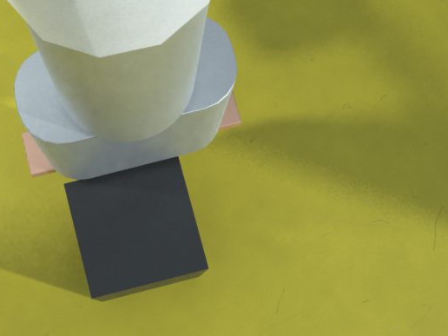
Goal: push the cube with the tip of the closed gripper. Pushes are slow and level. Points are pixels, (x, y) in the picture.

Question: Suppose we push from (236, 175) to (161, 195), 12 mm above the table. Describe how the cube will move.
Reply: It slides, and turns counterclockwise by about 20° (seen from above).
